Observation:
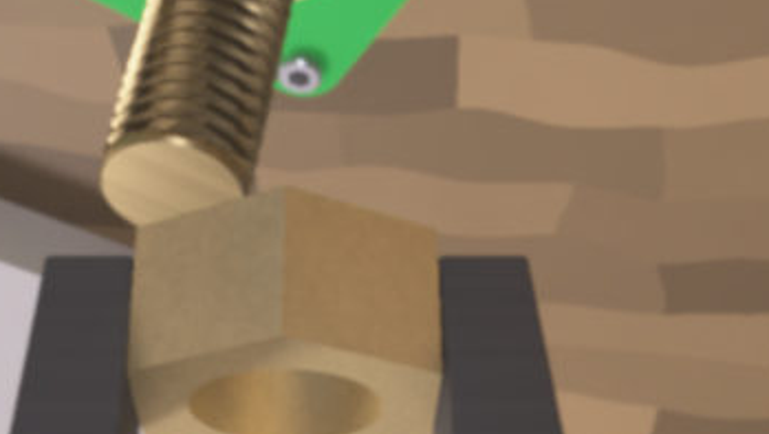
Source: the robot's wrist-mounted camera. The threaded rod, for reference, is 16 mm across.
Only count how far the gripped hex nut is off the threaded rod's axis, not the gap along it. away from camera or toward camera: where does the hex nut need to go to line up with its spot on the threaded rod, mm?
away from camera, 11.0 mm
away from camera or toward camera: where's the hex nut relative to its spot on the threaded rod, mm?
toward camera, 11.0 mm
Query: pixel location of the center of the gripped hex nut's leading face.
(288, 265)
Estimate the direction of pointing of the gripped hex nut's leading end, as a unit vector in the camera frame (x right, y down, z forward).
[0.02, -0.86, 0.51]
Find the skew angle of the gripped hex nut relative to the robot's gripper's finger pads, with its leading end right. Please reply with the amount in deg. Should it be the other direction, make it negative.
+1
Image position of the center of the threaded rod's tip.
(172, 191)
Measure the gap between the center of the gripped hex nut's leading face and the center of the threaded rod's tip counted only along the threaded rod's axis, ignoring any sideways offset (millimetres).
14.5 mm
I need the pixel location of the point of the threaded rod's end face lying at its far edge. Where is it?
(164, 235)
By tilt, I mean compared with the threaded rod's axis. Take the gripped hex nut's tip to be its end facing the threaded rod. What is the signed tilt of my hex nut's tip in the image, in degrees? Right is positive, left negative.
-9°
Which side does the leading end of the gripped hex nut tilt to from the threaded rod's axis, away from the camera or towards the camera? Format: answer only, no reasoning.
Towards
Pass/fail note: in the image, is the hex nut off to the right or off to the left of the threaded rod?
Off to the right
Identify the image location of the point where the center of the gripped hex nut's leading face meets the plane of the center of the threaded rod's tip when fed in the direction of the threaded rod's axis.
(310, 147)
